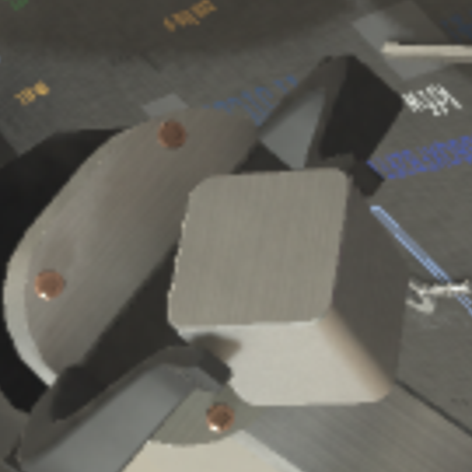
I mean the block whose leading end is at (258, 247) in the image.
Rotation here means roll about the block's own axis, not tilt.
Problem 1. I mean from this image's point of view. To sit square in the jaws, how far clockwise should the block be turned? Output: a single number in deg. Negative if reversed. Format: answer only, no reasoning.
+31

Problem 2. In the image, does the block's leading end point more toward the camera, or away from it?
toward

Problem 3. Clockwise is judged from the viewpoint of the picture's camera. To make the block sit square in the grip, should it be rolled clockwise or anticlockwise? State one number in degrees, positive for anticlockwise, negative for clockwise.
-31

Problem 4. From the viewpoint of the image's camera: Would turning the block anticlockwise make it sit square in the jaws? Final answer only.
no

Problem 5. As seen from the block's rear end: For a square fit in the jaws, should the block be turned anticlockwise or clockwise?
anticlockwise
